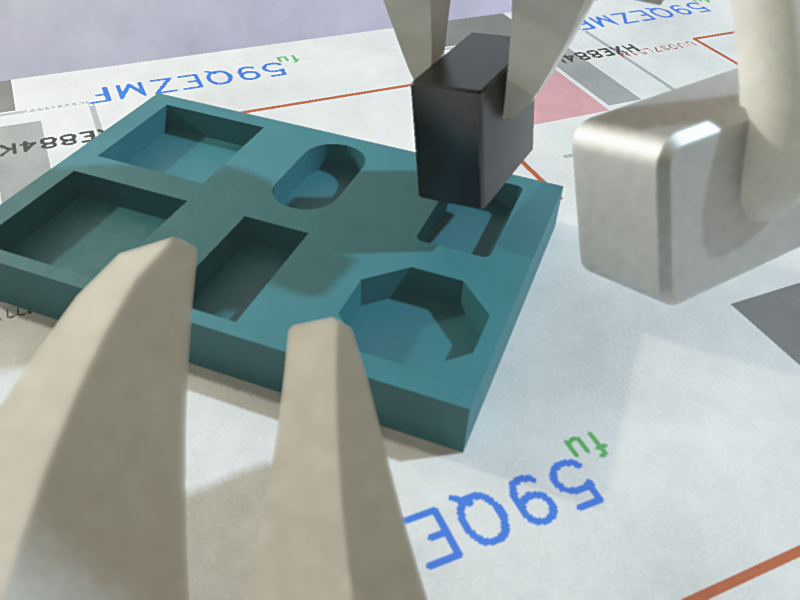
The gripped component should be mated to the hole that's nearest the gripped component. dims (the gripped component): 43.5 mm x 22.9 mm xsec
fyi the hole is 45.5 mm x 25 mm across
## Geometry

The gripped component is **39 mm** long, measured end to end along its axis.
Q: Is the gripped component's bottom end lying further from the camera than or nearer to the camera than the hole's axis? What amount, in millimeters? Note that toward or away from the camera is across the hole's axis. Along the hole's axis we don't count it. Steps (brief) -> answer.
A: Leading end at (477, 173), hole at (472, 211)
Gap along the axis ≈ 13.2 mm
Pushed straight in, it lands at (473, 206)
Its miss has a component of 5.8 px further from the camera
Scale that way ≈ 1.64 px/mm
Offset = 5.8 / 1.64 = 3.5 mm
Answer: Further, 3.5 mm

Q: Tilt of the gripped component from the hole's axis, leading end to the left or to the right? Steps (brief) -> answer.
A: Leading end at (477, 173)
30 mm back along its center line: (476, 86)
If it were straight, that would be at (488, 88)
The difference has a component of 12.3 px to the left
At about 3.26 px/mm, that's 12.3 / 3.26 = 3.8 mm
Its tail end leans asin(3.8 / 30) = 7° that way, so its leading end points to the right
Answer: Right

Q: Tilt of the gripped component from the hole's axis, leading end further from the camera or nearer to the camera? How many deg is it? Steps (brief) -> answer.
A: If it were straight, the gripped component would be seen about 59° from end-on
It's seen about 61° from end-on
Its tail end leans 61 - 59 = 2° further from the camera, so its leading end points nearer to the camera
Answer: Nearer, 2°

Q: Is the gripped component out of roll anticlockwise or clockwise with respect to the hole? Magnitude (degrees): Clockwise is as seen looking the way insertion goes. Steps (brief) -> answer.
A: Across its leading end, its midline runs from (448, 167) to (507, 178)
Matched to the hole, that would run from (447, 169) to (509, 176)
So it's rolled about 7° clockwise
Answer: Clockwise, 7°
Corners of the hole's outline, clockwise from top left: (457, 171), (524, 186), (488, 258), (414, 239)
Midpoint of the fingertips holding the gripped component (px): (471, 102)
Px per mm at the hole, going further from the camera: 1.7
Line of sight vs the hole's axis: 56°
